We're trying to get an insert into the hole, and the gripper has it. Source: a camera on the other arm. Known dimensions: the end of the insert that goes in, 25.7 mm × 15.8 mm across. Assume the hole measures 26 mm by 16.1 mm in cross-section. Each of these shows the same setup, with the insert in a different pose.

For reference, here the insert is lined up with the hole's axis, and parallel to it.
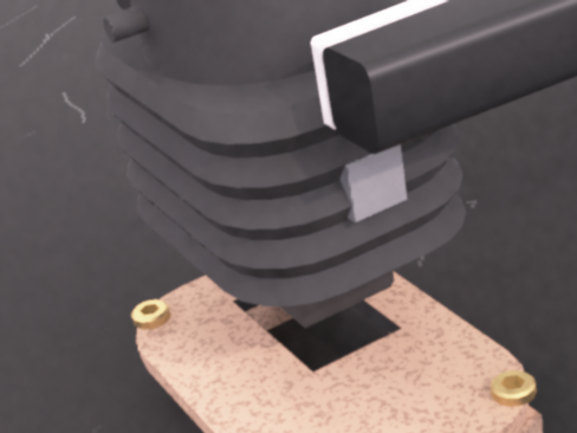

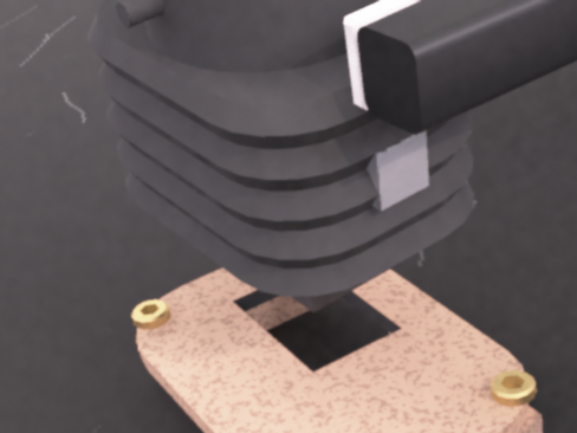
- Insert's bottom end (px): [303, 255]

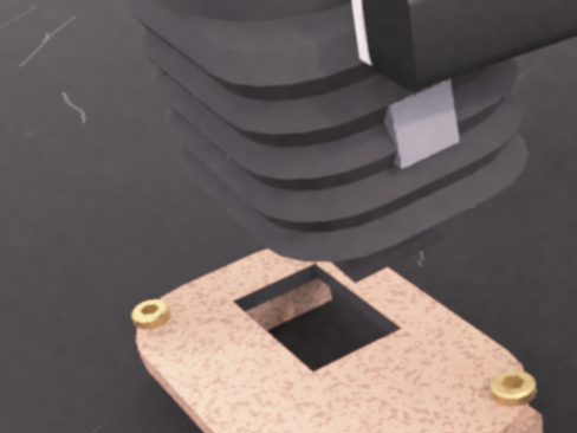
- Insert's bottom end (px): [358, 225]

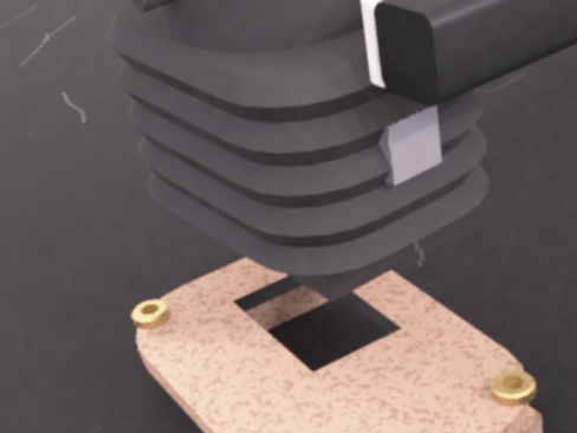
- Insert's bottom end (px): [322, 252]

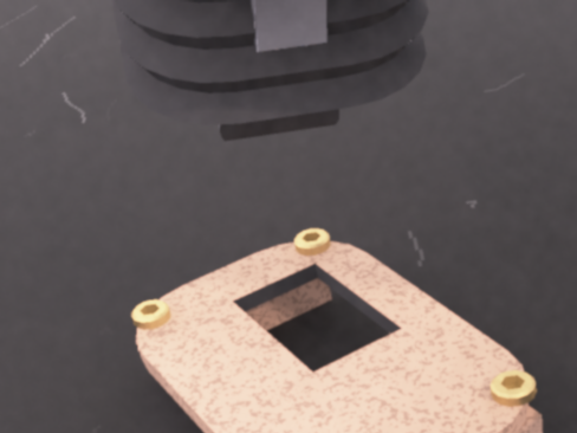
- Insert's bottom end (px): [264, 80]
